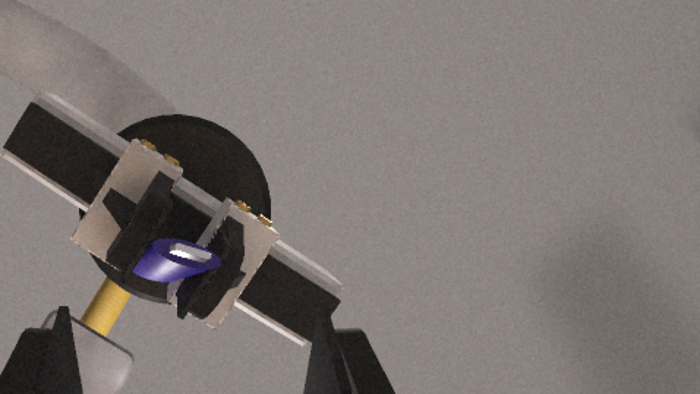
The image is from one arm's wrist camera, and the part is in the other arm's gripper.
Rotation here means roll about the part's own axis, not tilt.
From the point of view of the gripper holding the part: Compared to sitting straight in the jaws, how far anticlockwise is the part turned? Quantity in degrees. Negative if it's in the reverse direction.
-16
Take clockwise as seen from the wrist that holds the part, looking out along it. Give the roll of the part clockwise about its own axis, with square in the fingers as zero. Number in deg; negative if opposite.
16
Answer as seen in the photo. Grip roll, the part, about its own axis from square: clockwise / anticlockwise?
anticlockwise
